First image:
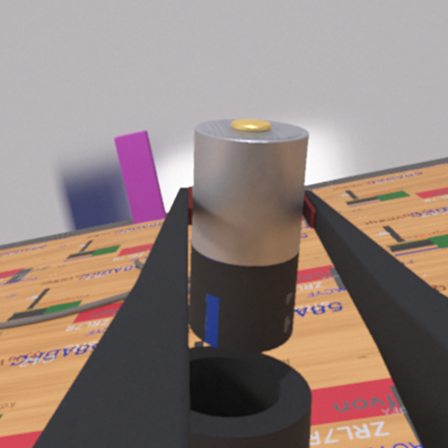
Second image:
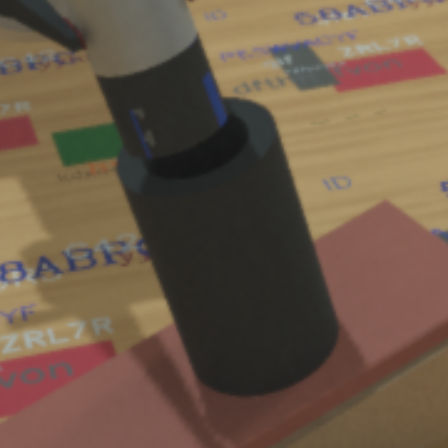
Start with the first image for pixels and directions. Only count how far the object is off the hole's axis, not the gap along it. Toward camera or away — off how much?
9.1 mm away from the camera.
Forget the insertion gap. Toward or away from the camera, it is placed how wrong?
Too far away from the camera
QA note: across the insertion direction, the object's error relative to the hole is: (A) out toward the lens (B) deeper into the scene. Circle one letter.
B
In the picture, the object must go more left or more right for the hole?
More left
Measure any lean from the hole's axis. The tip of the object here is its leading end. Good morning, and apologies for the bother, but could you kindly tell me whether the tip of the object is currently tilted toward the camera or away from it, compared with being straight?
Away
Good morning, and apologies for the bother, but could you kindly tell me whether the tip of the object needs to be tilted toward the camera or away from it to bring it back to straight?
Toward
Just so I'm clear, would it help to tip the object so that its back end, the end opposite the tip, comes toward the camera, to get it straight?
No
